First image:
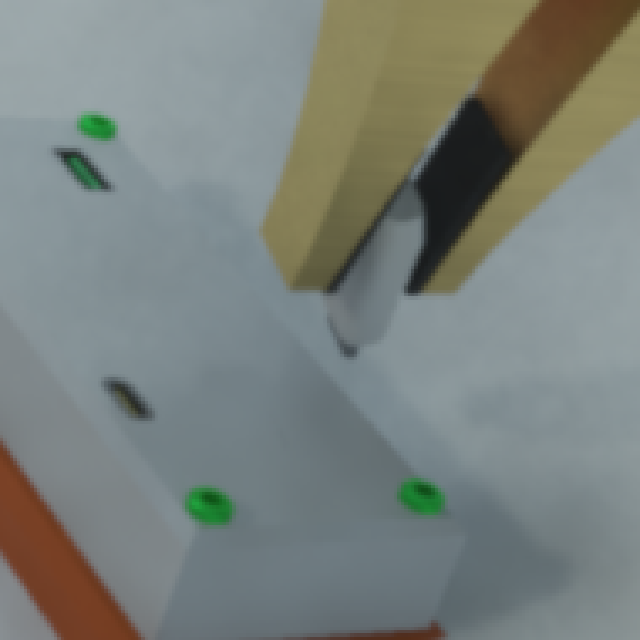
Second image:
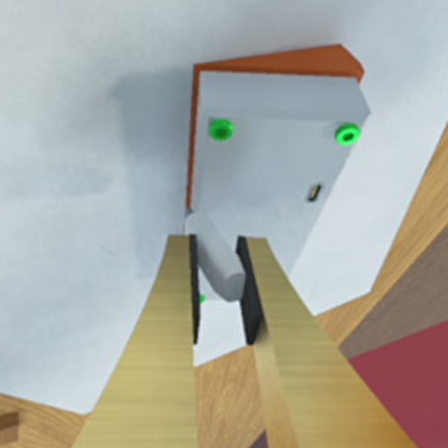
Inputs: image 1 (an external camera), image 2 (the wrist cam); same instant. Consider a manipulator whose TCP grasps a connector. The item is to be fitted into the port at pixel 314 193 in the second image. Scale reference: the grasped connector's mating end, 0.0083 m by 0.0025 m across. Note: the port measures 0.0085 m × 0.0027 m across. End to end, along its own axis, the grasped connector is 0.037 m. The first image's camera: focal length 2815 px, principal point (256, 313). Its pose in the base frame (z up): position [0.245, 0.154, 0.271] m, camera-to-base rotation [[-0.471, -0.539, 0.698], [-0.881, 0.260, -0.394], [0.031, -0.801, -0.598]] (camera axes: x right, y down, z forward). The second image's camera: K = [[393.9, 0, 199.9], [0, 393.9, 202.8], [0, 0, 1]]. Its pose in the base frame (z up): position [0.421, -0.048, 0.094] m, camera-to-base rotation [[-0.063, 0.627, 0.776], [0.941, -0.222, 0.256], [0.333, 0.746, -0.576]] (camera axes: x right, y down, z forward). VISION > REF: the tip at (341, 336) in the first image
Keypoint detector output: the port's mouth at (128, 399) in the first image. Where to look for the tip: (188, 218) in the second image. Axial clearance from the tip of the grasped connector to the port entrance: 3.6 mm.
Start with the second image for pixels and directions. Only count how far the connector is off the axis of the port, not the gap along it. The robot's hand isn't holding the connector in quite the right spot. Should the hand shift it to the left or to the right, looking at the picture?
It should shift it to the right.
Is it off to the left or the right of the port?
left
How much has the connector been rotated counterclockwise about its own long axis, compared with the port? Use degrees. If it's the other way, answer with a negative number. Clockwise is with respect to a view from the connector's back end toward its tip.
-1
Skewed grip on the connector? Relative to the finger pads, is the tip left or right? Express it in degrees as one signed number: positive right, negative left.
-18
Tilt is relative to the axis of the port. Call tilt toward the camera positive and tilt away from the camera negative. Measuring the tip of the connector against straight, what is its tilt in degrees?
-17°
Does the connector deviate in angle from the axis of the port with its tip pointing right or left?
Left
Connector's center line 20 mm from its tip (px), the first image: (370, 260)
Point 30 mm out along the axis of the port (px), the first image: (192, 211)
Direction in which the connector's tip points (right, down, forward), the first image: [-0.18, 0.55, 0.82]
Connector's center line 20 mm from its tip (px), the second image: (210, 251)
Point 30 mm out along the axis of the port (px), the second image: (336, 275)
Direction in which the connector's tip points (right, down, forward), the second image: [-0.36, -0.46, 0.81]
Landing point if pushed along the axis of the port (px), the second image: (188, 209)
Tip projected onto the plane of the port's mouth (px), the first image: (334, 356)
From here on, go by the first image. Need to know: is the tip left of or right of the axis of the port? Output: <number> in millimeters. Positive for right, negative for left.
25.5
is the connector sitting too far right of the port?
yes
